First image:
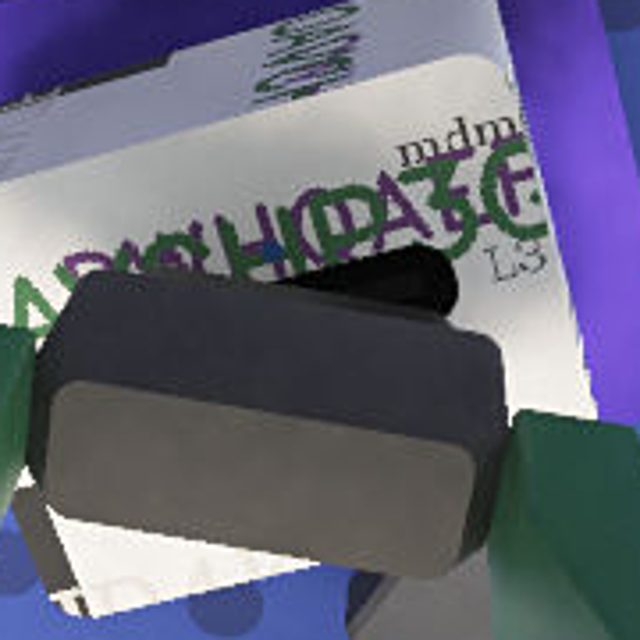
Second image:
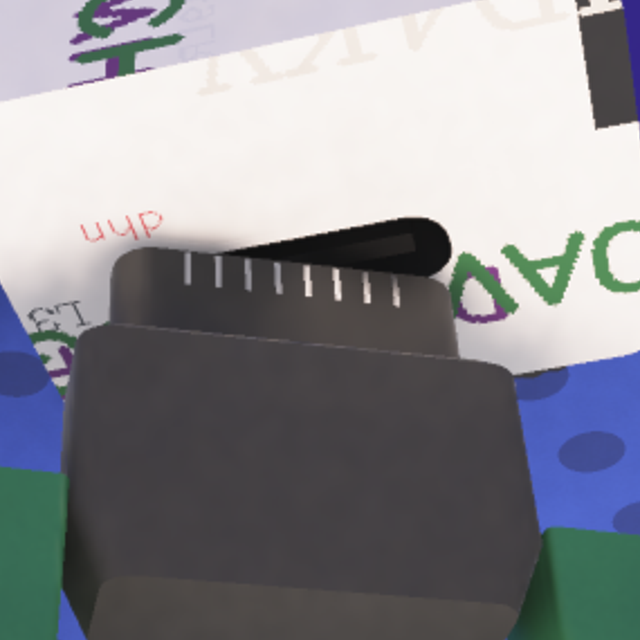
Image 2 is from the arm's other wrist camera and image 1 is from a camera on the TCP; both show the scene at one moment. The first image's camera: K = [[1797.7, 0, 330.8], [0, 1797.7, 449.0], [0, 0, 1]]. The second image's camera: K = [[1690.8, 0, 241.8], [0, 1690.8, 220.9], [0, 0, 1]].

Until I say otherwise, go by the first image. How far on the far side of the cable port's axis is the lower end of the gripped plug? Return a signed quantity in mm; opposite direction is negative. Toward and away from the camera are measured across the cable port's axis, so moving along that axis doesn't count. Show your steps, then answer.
The first image: leading end at (292, 326), cable port at (294, 318)
The second image: leading end at (282, 289), cable port at (280, 273)
Let g be the gap along the axis, d the offset away from the first image's camera, and s the offset to the right in the first image
s ≈ -0.1 mm
In the first image it looks 0.7 mm out along the axis: 0.38 g + 0.92 d = 0.7
In the second image it looks 1.3 mm out along the axis: 0.73 g - 0.67 d - 0.16 s = 1.3
Solving: g = 1.8 mm, d = 0.0 mm
Final answer: 0.0

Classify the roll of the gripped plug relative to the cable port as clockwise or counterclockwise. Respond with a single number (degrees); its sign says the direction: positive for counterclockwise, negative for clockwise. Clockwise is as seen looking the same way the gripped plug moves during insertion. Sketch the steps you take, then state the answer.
Across its leading end, its midline runs from (128, 298) to (455, 354)
Matched to the cable port, that would run from (135, 366) to (453, 284)
So it's rolled about 26° clockwise
Final answer: -26

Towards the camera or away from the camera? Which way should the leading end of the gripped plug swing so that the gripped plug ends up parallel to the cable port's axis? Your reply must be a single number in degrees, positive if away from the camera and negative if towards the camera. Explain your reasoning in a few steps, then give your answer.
If it were straight, the gripped plug would be seen about 23° from end-on
It's seen about 21° from end-on
Its back end leans 23 - 21 = 2° towards the camera, so its leading end points away from the camera
Final answer: -2

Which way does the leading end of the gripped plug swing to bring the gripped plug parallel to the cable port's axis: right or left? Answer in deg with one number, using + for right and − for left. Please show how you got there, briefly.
Leading end at (292, 326)
30 mm back along its center line: (261, 463)
If it were straight, that would be at (267, 477)
The difference has a component of 8.0 px left
At about 13.26 px/mm, that's 8.0 / 13.26 = 0.6 mm
Its back end leans asin(0.6 / 30) = 1° that way, so its leading end points right
Final answer: -1

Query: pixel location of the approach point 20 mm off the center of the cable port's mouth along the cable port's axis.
(279, 410)

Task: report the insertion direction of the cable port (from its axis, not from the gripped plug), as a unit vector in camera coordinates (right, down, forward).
[0.04, -0.44, 0.90]

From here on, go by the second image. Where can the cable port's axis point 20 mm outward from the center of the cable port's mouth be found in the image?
(288, 454)

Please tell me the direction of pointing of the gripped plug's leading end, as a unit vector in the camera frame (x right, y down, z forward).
[-0.03, -0.73, 0.68]

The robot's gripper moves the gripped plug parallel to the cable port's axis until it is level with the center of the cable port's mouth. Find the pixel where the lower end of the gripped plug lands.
(281, 273)

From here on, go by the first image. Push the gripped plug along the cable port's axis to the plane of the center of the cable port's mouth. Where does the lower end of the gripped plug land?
(293, 318)

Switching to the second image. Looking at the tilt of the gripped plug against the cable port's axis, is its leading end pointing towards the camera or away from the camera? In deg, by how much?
Towards, 2°

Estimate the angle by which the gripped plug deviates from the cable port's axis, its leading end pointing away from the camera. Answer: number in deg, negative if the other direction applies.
-2
